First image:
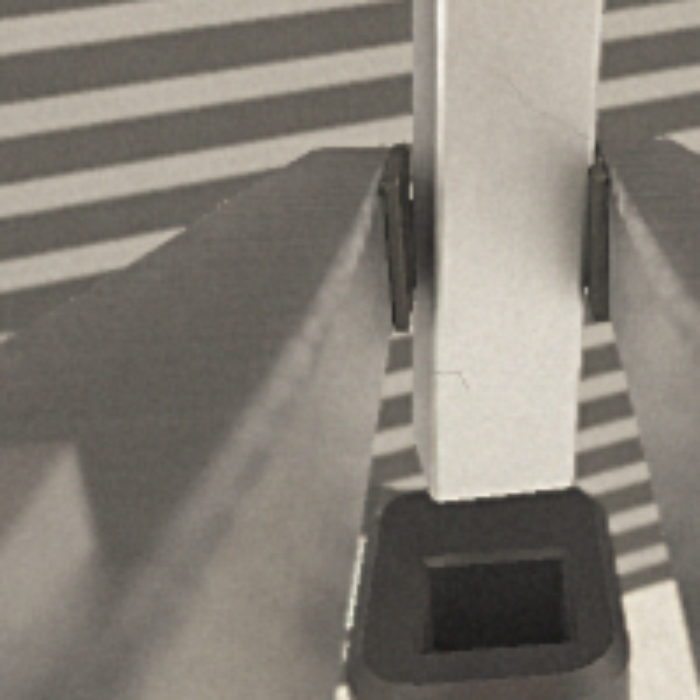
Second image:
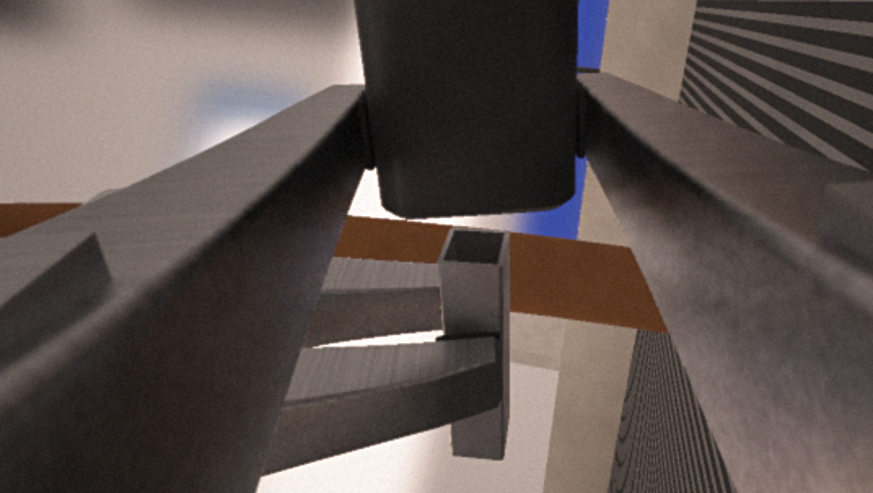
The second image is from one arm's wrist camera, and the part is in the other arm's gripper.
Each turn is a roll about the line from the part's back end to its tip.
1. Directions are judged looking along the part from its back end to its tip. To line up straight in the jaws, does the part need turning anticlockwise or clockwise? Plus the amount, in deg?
11 degrees clockwise
